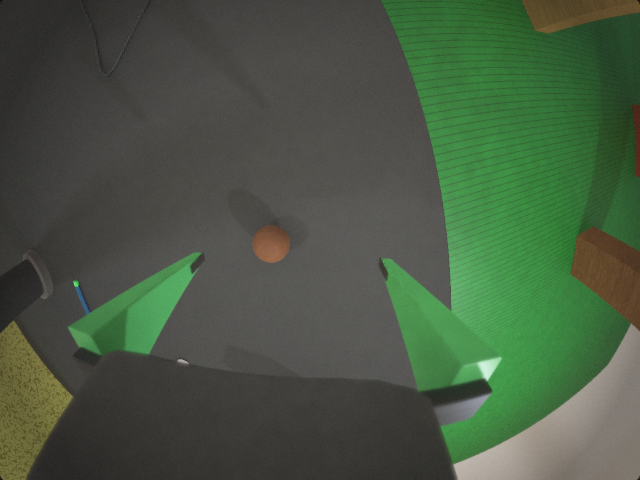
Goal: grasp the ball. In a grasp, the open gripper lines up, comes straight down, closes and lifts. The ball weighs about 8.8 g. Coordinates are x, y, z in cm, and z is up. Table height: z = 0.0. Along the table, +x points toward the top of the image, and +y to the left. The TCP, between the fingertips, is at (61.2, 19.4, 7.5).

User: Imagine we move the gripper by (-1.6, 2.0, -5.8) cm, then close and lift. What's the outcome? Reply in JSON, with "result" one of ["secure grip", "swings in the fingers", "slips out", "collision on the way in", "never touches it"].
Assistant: {"result": "secure grip"}
